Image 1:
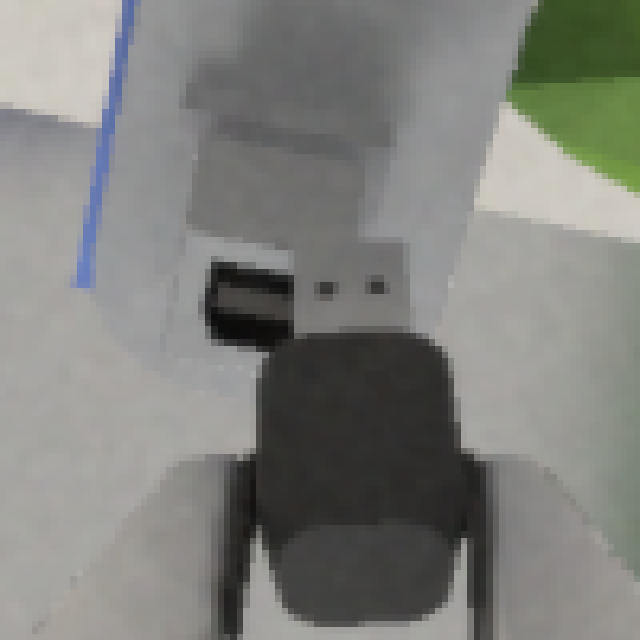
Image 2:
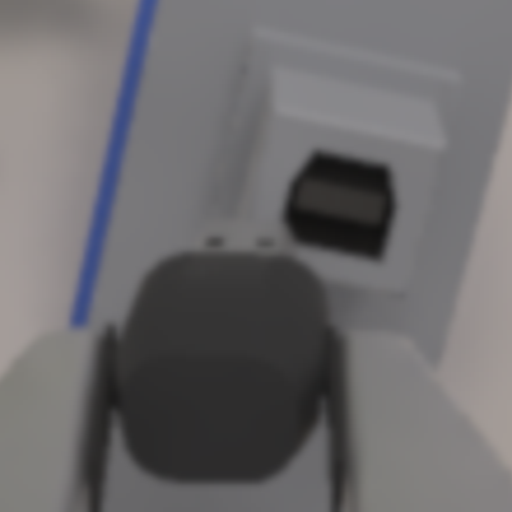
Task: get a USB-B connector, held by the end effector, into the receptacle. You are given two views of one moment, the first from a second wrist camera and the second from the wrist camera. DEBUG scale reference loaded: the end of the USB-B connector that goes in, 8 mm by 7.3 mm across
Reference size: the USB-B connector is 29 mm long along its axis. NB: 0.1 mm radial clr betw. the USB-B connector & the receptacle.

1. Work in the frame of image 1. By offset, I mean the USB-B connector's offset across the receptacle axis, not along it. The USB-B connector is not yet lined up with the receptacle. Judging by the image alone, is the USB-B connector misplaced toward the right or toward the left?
Toward the right

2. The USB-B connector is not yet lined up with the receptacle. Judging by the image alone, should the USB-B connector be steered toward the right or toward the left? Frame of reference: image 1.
Toward the left

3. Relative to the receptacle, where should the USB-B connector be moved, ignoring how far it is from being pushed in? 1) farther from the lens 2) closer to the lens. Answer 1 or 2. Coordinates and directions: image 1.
1

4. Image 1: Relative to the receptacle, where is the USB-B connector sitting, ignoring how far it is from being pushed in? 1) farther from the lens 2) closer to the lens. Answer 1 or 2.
2

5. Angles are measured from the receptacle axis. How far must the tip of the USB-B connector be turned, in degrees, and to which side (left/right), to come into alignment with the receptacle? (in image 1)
4 degrees, right

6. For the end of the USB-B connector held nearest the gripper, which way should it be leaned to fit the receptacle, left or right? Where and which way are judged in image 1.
left

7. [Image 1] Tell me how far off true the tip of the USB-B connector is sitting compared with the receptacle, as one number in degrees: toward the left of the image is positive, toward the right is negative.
4°

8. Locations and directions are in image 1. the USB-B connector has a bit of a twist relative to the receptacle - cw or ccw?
ccw
